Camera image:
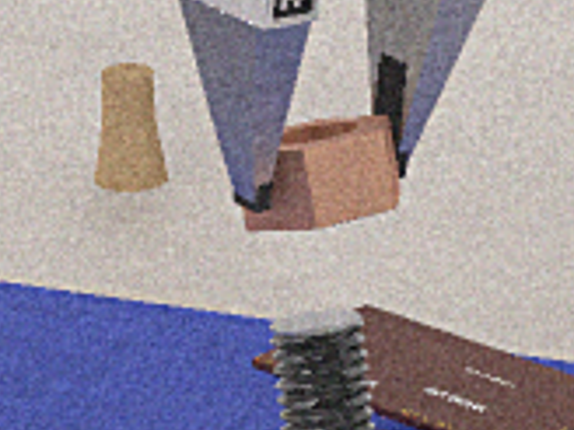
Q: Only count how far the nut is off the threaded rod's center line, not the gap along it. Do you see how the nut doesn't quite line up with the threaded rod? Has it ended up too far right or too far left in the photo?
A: It's ended up too far right.

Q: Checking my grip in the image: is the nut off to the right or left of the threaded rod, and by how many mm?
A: Right, 5.6 mm

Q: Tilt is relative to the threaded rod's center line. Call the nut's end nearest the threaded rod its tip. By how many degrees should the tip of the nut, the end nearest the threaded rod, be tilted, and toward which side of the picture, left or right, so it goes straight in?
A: 3.6° to the left

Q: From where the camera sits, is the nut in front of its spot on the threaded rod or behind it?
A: behind

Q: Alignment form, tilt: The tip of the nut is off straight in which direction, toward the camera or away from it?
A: The tip is off straight by 2.1° away from the camera.

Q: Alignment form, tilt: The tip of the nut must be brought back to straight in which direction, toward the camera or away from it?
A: The tip must be brought back 2.1° toward the camera.
